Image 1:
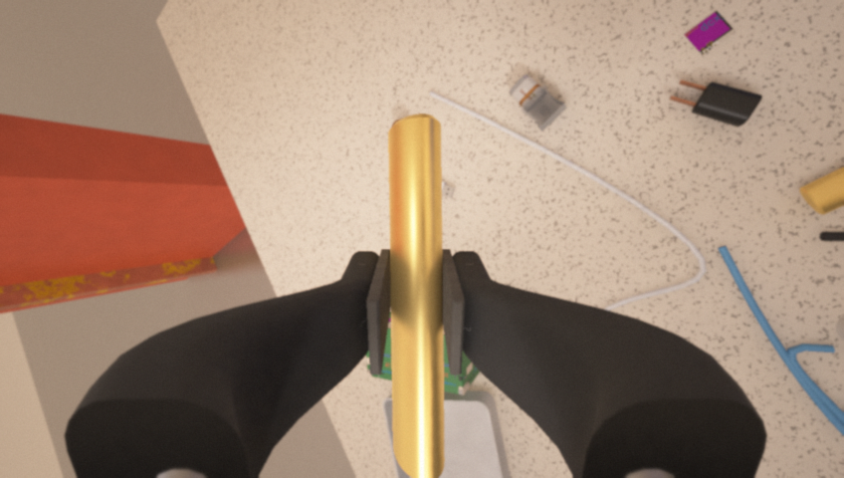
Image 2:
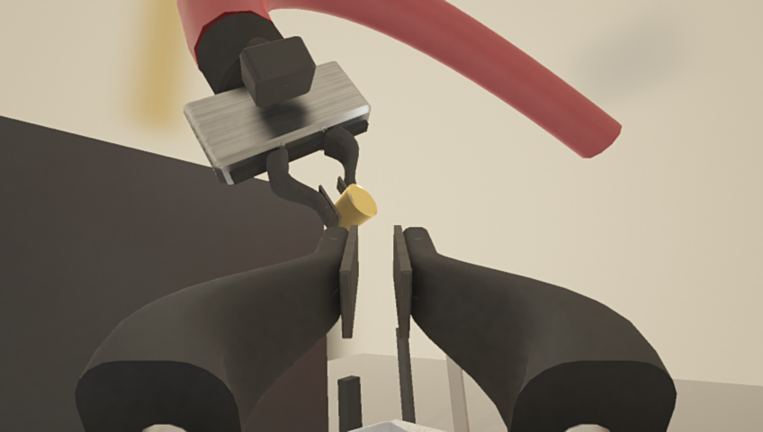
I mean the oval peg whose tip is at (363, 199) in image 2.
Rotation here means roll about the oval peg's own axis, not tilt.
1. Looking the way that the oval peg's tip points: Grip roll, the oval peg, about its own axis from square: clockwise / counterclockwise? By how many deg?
clockwise, 14°
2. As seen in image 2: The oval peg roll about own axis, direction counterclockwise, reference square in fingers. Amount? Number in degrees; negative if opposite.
14
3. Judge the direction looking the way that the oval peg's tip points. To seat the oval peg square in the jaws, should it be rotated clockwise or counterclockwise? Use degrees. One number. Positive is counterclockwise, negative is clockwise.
14
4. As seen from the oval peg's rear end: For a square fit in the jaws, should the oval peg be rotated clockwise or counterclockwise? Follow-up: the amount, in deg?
counterclockwise, 14°
